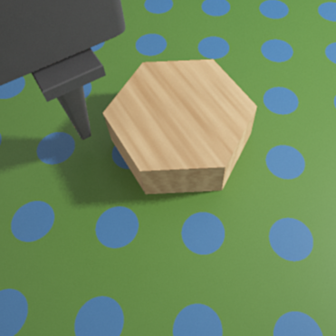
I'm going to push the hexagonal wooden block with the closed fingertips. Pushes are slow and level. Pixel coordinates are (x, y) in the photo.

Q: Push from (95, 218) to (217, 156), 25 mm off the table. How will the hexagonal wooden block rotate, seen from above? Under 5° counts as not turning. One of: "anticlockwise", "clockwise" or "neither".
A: anticlockwise
